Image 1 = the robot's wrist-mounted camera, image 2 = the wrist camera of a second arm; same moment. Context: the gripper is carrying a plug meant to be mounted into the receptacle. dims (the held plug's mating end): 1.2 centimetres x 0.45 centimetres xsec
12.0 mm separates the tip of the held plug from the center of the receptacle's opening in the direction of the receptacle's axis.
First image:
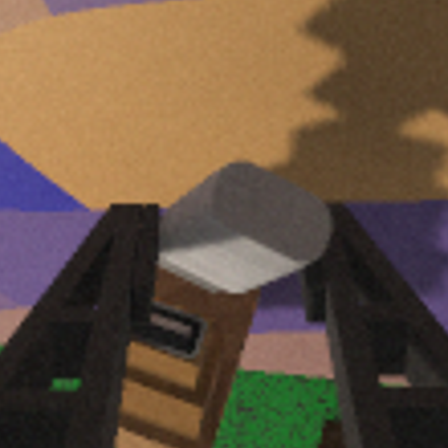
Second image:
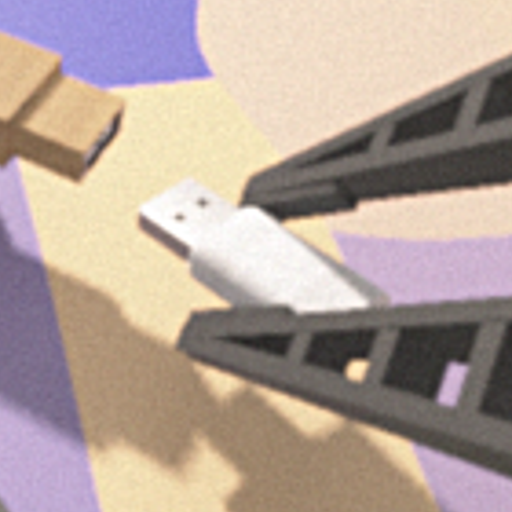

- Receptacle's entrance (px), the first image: (159, 324)
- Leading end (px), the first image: (184, 261)
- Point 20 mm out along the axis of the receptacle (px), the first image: (160, 276)
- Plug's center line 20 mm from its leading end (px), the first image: (228, 236)
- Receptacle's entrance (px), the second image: (103, 141)
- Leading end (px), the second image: (162, 202)
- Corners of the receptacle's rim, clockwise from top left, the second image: (122, 108), (118, 130), (84, 175), (87, 153)
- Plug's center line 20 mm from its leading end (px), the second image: (263, 269)
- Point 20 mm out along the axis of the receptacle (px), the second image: (219, 190)
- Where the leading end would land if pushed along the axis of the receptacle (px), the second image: (95, 173)
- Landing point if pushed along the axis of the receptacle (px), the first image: (182, 291)
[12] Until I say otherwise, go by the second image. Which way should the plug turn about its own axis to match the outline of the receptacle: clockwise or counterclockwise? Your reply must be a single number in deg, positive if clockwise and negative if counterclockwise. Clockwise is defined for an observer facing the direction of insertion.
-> -2
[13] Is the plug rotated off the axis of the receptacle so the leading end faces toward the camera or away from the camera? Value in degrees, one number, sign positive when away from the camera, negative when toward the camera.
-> 17
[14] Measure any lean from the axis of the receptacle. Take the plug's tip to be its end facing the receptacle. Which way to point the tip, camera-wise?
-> Toward the camera.
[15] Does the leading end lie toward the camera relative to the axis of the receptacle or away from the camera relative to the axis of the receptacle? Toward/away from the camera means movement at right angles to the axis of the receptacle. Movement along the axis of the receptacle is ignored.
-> Away
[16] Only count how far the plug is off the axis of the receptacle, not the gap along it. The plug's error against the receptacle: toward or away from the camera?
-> Away
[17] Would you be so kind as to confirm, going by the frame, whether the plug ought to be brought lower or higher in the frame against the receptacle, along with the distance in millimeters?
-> Higher, 5 mm
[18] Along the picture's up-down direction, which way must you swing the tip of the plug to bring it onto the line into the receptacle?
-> Downward
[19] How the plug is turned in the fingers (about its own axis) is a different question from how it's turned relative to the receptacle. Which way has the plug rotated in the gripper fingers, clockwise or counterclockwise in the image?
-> Clockwise
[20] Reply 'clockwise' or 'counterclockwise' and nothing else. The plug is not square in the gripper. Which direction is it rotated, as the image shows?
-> clockwise
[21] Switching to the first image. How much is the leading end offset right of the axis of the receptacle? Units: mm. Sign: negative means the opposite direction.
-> 3
